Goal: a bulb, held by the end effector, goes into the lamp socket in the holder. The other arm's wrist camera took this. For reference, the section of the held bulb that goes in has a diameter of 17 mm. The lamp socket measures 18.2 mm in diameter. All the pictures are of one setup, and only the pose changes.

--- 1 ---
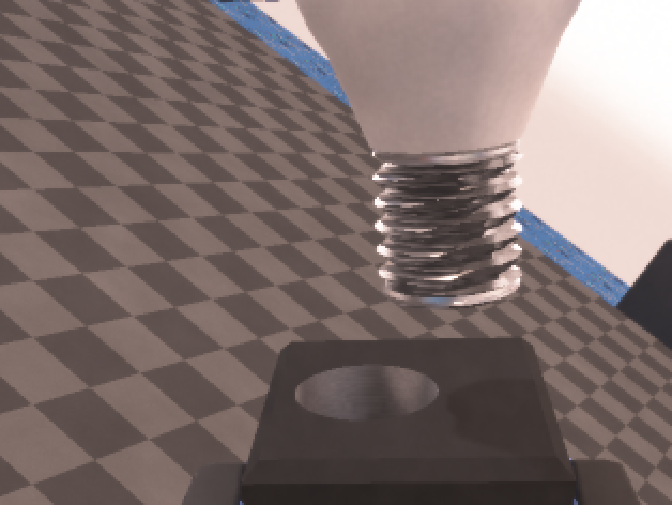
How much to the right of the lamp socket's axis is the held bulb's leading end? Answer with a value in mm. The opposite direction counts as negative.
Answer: 10.4
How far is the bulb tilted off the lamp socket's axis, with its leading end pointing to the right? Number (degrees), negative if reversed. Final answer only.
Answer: 2
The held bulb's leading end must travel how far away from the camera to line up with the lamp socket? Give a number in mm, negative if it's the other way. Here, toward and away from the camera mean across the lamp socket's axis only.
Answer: 1.6
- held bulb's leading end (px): (450,289)
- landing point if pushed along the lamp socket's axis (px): (448,394)
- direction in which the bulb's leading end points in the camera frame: [0.08, 0.88, 0.47]

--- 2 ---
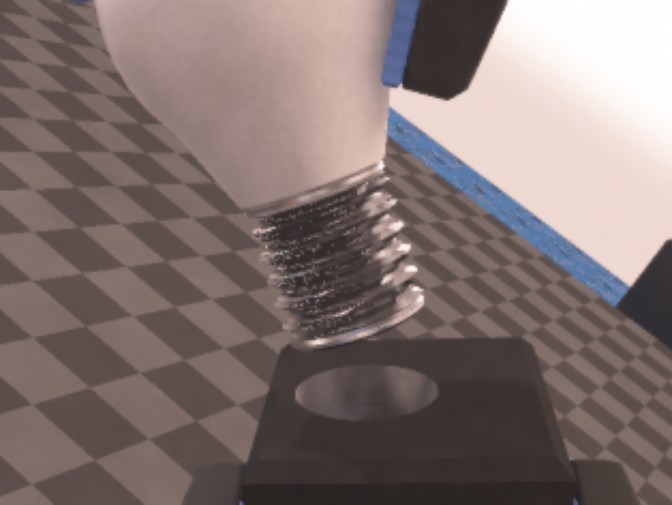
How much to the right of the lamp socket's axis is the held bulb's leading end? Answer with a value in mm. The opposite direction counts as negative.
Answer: -0.8
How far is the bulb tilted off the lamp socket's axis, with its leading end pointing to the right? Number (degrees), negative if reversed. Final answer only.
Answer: 16
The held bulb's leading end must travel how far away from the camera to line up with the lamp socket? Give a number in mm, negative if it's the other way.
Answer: 6.1
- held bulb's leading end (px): (358,326)
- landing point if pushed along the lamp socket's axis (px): (360,410)
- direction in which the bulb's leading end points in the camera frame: [0.31, 0.87, 0.37]

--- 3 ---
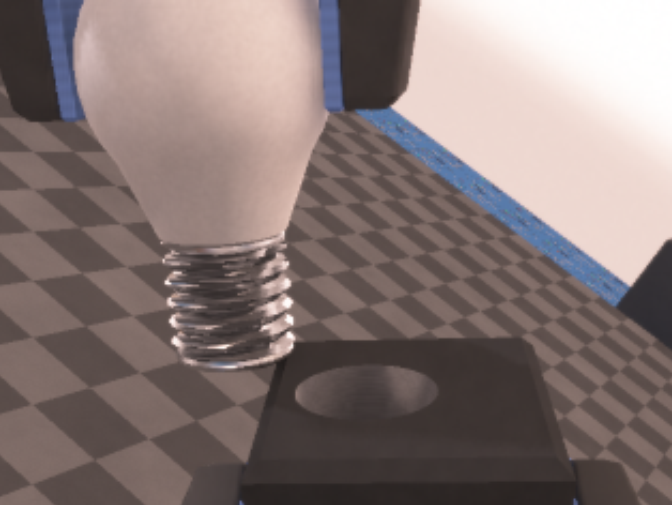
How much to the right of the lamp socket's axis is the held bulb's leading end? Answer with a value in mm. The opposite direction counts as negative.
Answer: -17.1
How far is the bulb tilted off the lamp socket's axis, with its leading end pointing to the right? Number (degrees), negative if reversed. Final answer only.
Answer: 1
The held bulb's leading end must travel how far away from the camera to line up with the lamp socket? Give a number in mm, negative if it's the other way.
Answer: -15.0
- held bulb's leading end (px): (235,354)
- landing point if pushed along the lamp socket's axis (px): (235,357)
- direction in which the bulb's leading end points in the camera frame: [0.05, 0.89, 0.45]

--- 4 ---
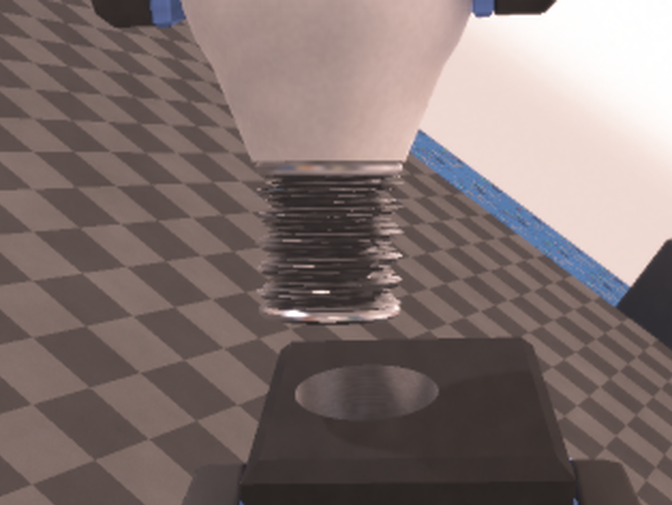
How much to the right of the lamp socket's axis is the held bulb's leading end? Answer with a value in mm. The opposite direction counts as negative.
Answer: -4.2
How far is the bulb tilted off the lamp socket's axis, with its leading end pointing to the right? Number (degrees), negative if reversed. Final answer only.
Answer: -2
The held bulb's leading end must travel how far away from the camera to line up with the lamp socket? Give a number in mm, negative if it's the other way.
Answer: 6.1
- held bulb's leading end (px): (329,315)
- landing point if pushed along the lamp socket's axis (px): (333,411)
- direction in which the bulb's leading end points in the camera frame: [0.00, 0.95, 0.32]

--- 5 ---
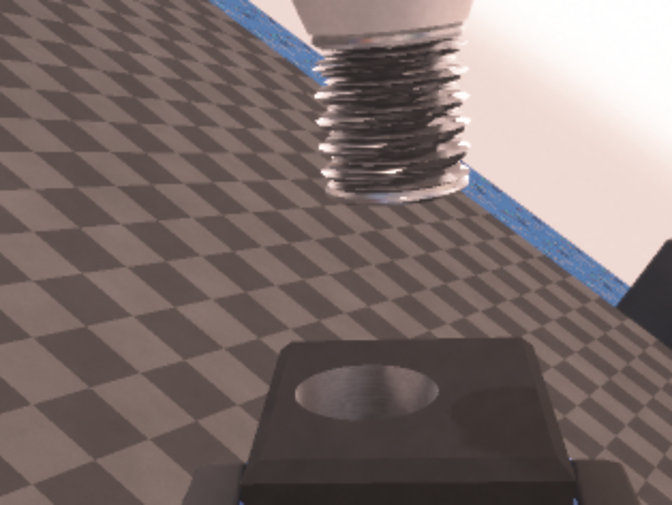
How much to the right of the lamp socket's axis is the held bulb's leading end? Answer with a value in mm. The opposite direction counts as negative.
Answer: 4.1
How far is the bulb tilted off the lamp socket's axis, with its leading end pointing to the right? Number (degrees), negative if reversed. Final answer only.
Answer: 3
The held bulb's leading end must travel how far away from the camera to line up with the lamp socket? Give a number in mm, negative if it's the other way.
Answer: 1.8
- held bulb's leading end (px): (397,190)
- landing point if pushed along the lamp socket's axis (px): (399,395)
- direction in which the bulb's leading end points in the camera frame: [0.09, 0.87, 0.48]

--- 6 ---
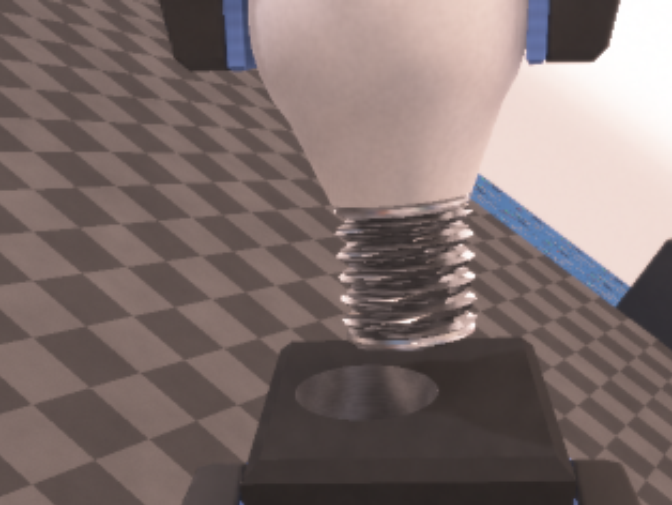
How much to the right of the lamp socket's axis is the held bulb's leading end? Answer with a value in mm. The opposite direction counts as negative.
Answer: 5.8
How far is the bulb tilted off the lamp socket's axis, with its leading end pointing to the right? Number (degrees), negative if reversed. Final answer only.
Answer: 3
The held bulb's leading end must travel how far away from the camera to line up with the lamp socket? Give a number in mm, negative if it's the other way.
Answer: -3.4
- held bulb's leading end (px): (410,335)
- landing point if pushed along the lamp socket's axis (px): (411,380)
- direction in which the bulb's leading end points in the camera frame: [0.10, 0.92, 0.39]

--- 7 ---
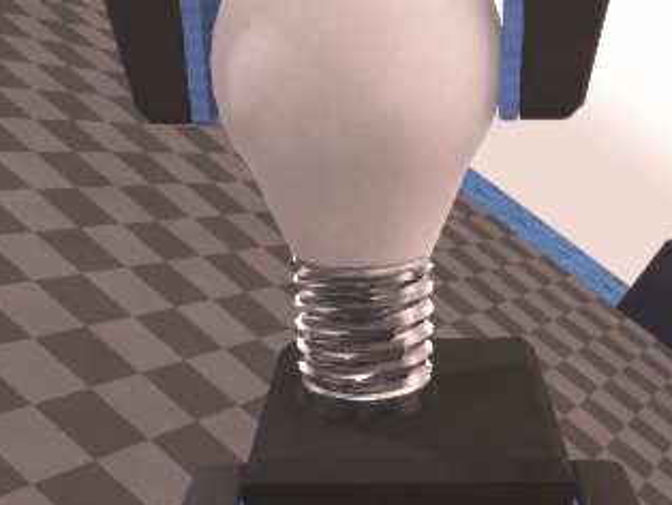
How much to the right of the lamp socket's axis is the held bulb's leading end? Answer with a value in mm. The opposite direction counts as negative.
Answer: 0.0
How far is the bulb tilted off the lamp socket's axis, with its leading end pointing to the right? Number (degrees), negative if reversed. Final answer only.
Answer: 0
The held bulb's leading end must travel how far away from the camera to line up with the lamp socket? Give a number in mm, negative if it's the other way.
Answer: 0.0
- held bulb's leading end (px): (366,380)
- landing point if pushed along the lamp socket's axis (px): (366,391)
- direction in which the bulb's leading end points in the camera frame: [0.04, 0.87, 0.49]

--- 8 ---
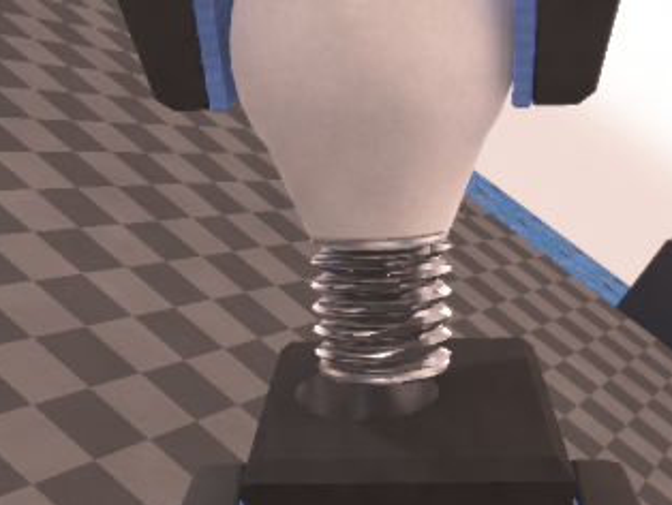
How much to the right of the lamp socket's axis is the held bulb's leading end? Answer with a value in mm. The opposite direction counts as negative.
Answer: 2.2
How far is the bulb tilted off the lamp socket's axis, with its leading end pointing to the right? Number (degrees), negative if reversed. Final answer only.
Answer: 1
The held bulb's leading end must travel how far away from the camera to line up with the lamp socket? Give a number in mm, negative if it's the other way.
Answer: 1.1
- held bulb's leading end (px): (383,369)
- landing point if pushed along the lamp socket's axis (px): (384,394)
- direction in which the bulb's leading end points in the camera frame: [0.05, 0.92, 0.38]
